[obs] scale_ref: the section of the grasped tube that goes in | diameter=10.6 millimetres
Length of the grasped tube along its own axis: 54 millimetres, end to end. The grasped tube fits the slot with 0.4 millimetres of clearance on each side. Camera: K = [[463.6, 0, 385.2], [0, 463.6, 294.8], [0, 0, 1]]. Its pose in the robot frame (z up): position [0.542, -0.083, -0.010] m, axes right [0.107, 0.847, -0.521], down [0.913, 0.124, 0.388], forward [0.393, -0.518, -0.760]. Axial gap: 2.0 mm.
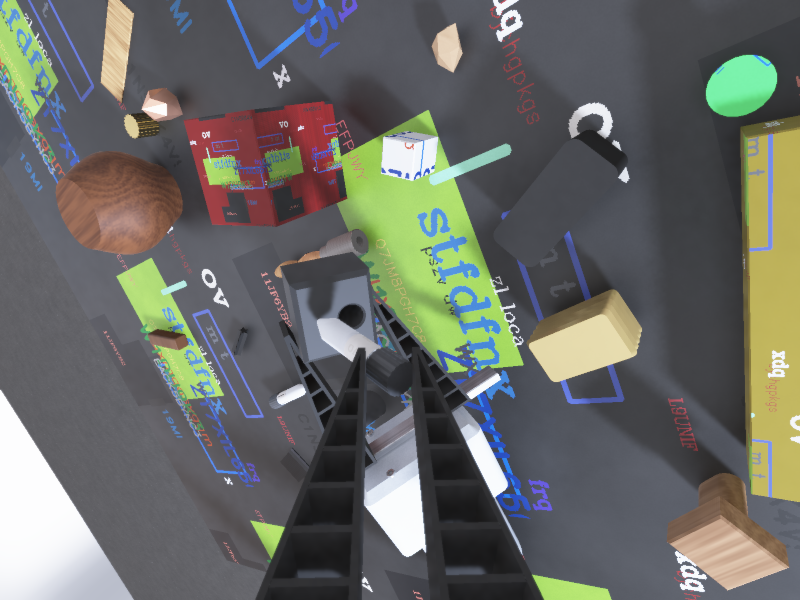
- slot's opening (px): (351, 317)
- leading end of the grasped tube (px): (319, 321)
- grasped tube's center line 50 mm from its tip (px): (393, 373)
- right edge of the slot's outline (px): (364, 315)
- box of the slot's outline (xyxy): [339, 305, 364, 328]
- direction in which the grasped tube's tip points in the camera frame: [-0.62, -0.33, 0.71]
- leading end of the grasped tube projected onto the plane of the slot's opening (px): (318, 319)
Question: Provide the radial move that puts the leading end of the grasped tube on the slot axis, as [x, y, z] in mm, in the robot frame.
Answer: [2.6, 9.2, -11.4]
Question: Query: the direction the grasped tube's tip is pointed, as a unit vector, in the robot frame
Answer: [-0.08, -0.94, -0.34]
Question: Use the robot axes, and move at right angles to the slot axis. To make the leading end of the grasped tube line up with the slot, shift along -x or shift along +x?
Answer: +x
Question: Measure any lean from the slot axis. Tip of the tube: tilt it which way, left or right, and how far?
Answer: 19° to the right
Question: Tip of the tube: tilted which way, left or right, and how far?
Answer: 19° to the left
